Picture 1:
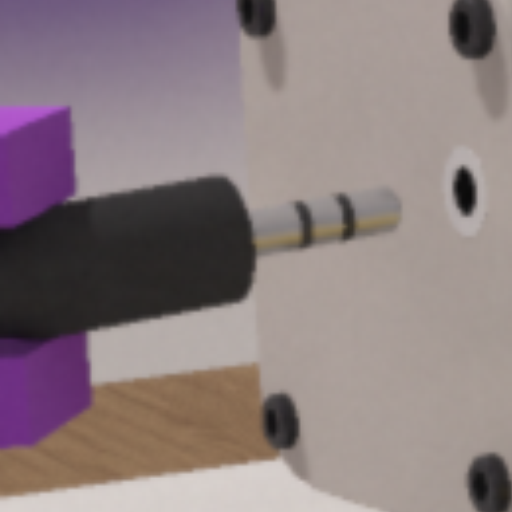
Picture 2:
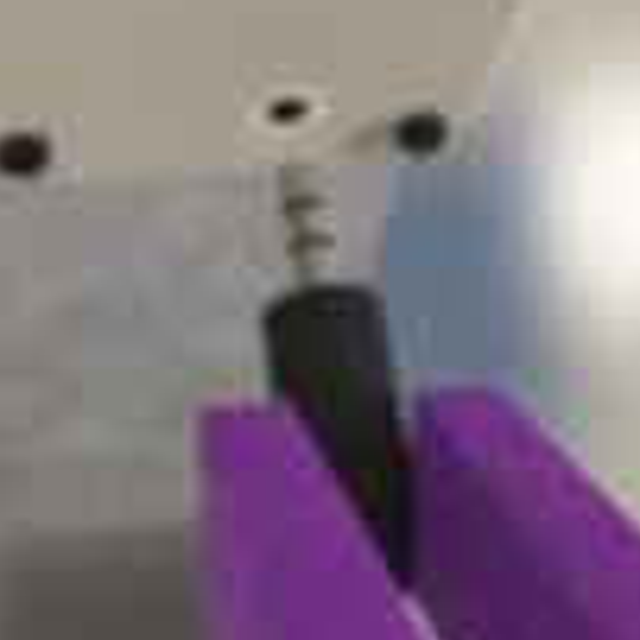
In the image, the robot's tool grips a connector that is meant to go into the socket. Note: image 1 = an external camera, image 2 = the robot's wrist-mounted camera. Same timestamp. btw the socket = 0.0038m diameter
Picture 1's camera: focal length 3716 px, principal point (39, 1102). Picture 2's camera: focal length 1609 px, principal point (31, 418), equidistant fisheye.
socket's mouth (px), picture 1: (465, 191)
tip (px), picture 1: (394, 208)
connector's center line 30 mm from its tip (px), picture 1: (30, 275)
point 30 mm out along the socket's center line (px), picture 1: (105, 240)
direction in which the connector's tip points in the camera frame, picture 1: [0.92, -0.24, 0.32]
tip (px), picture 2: (294, 166)
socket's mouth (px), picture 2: (286, 110)
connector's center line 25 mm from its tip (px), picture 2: (342, 443)
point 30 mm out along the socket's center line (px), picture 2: (359, 431)
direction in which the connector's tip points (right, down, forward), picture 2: [-0.06, -0.89, 0.46]
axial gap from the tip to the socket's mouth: 6.0 mm
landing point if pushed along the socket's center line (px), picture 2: (281, 108)
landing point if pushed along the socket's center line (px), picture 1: (464, 198)
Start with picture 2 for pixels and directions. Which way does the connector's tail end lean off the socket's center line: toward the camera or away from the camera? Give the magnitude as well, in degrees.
toward, 1°
